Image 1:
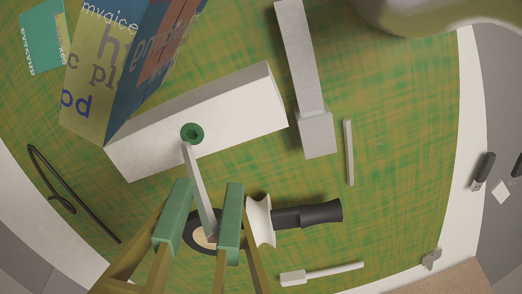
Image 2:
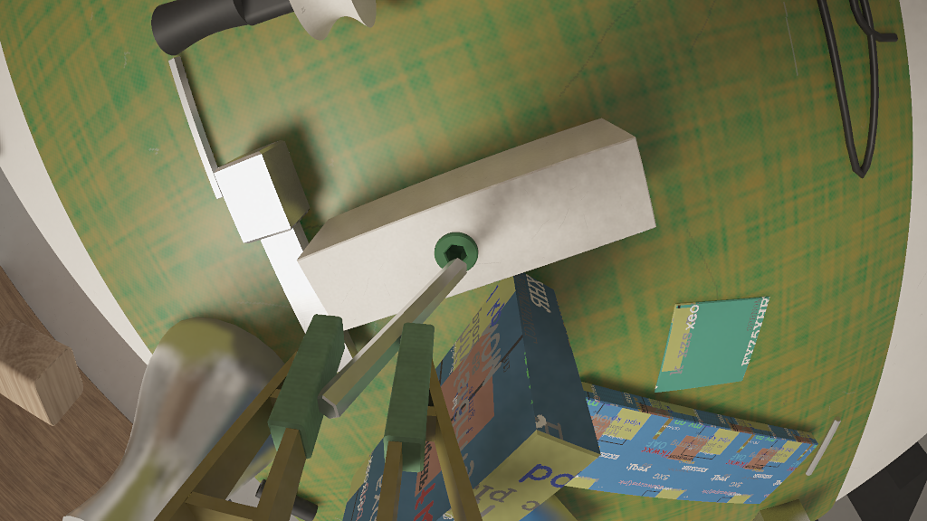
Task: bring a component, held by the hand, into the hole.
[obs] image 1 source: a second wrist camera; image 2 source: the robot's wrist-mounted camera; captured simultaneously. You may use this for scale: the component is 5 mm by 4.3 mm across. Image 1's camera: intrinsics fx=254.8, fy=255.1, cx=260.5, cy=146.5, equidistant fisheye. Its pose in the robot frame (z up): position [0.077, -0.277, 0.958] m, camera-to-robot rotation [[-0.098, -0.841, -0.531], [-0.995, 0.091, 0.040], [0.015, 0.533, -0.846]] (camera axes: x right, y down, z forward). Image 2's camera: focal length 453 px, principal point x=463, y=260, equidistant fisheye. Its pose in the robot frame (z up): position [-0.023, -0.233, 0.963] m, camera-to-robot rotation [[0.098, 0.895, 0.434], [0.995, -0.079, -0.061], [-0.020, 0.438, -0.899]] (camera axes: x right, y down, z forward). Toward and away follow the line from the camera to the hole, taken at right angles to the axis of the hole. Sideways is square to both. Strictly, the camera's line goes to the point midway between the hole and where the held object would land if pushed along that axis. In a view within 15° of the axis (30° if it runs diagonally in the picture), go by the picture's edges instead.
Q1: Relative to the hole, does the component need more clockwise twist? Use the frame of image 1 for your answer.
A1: No.
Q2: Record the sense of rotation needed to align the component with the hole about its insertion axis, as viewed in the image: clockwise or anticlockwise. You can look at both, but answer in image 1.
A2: anticlockwise
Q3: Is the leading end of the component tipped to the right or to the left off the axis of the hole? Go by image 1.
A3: left
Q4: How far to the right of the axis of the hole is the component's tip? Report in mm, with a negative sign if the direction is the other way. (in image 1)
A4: -0.5
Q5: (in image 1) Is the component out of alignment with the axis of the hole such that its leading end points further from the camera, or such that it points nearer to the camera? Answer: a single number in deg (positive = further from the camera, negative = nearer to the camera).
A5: 10.7
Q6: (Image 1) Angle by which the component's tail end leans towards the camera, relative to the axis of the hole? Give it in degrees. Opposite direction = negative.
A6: 10.7
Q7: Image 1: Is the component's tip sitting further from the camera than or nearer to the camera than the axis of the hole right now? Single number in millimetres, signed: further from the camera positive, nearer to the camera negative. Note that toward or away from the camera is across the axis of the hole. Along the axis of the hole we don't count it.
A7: 1.0
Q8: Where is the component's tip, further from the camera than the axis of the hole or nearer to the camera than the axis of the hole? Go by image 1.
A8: further
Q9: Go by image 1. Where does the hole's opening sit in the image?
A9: x=191, y=135
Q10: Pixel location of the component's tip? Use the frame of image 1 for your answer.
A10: x=185, y=145
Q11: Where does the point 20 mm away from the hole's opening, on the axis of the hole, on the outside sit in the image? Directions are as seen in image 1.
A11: x=180, y=160
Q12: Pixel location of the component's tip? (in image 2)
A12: x=458, y=266
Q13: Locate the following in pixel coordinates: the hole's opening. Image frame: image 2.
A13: x=456, y=254
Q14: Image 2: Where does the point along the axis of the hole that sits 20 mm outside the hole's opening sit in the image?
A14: x=452, y=294
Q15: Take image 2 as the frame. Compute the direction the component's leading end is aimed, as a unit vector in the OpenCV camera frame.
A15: [0.38, -0.41, 0.83]
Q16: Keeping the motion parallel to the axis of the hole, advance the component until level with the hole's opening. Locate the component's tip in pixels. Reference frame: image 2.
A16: x=459, y=252
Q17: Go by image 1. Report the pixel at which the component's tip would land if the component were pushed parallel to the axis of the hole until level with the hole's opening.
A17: x=189, y=136
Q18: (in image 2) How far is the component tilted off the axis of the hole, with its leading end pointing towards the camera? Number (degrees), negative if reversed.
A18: 1.7
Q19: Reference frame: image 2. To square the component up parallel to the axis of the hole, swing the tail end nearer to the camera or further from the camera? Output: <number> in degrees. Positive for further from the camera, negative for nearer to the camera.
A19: -1.7
